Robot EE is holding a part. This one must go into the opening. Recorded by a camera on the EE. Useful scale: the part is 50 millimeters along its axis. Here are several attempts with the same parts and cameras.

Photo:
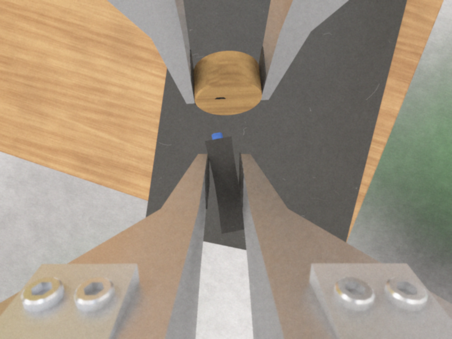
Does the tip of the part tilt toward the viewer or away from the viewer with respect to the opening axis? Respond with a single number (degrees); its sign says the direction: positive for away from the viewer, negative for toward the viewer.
-5.9

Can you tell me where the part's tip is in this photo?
[216, 133]

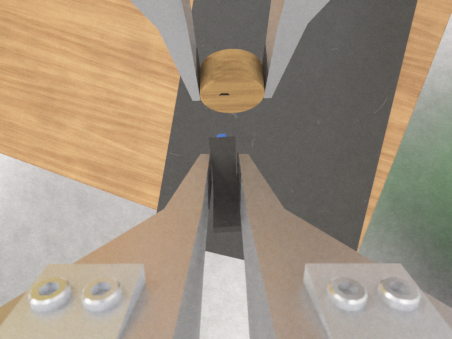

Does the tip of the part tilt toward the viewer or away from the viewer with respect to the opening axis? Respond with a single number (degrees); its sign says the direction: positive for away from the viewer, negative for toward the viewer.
1.4

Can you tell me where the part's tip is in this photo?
[221, 134]

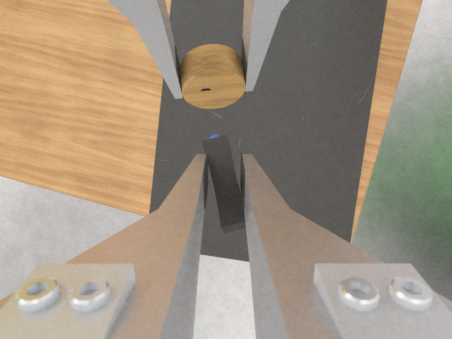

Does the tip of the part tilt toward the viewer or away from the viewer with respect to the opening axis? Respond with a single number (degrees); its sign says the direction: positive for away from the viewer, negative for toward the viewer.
2.6

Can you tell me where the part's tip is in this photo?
[214, 135]

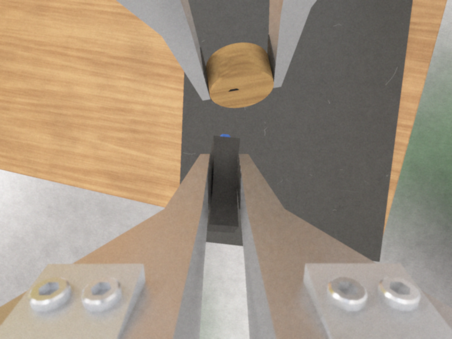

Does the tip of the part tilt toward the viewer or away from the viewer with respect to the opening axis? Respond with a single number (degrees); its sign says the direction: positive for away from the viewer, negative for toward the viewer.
5.7

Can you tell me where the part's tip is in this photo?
[225, 134]

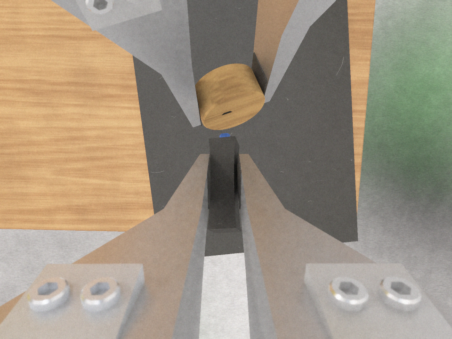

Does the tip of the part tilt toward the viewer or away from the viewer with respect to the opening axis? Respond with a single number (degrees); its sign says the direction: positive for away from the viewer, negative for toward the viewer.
5.0

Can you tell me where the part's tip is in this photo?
[224, 133]

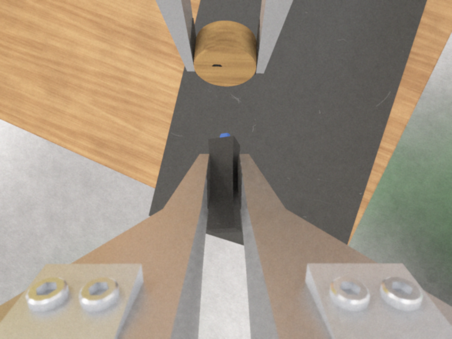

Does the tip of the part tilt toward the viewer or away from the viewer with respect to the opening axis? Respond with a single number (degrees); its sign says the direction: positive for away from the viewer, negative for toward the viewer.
-0.1

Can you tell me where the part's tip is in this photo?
[224, 133]

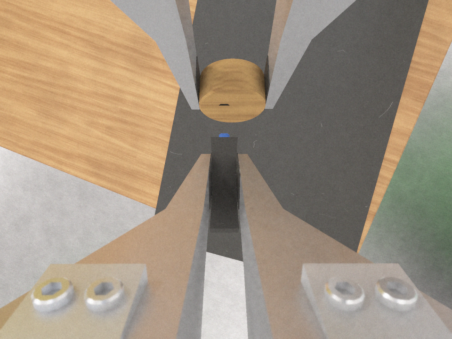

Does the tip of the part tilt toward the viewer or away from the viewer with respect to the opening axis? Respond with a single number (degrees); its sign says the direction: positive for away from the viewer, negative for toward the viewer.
0.0

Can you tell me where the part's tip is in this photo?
[224, 133]

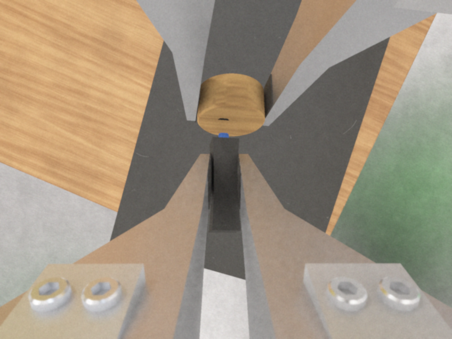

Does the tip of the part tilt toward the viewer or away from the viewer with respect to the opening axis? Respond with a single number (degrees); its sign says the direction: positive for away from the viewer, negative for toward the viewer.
-3.7

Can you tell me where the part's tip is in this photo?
[223, 133]
